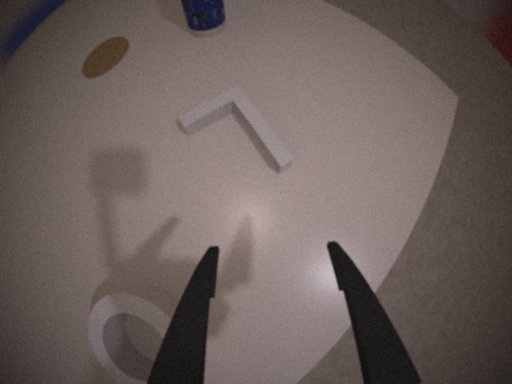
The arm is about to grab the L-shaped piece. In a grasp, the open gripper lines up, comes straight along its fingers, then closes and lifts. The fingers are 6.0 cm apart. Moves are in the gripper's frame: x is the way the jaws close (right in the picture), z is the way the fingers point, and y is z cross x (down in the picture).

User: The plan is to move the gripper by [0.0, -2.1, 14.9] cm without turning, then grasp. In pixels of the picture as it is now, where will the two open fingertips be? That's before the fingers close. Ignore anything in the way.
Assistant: [232, 117] and [290, 116]

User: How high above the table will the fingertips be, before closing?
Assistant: 2.8 cm

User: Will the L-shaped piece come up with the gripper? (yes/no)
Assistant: no
